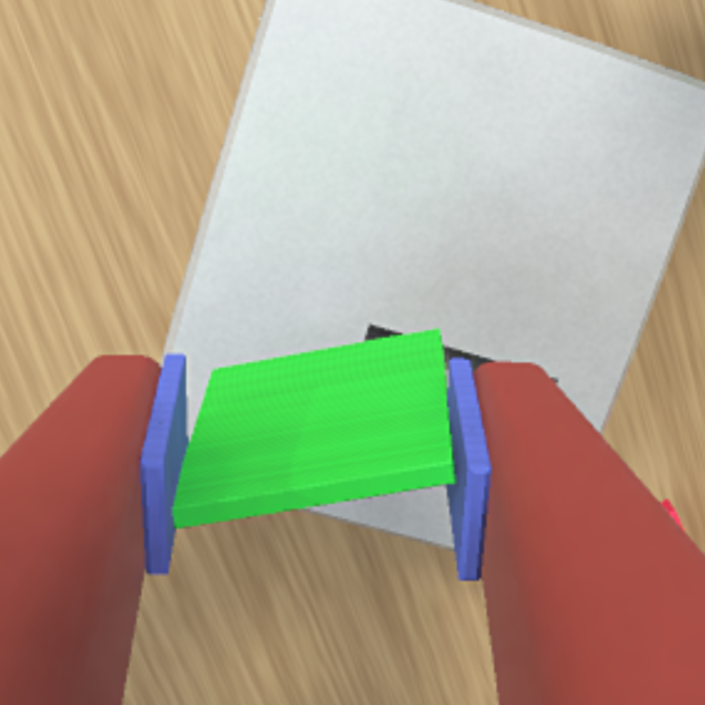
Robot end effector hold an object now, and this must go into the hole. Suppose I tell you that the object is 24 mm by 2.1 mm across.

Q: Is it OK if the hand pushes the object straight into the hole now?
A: No. Tilt the object's rear end 5.5° right and 2.1° towards the camera, pivoting on its leading end. Turn it 28.9° clockwise, as seen from its rear end. Shift the object 0.0143 m right and 0.0130 m away from the camera. Then push it straight in.
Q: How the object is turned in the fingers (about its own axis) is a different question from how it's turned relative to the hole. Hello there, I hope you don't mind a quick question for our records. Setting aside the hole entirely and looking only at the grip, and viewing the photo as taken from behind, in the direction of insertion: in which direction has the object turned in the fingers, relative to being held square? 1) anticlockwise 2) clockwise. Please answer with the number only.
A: 1
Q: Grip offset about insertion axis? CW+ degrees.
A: -12.9°
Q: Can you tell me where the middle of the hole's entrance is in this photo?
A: (461, 362)
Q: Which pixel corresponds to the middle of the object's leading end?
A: (327, 357)
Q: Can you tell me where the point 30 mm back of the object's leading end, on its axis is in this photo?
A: (312, 486)
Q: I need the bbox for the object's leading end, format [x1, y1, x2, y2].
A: [212, 327, 443, 386]
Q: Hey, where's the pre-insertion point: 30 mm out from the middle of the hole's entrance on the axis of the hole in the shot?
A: (499, 452)
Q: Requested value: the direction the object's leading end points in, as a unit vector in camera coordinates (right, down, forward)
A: [0.05, -0.40, 0.92]
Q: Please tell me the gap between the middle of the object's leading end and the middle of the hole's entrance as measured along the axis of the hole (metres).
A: 0.0238 m
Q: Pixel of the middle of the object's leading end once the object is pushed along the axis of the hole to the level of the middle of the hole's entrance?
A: (319, 297)
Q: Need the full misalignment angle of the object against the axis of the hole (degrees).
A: 5.9°
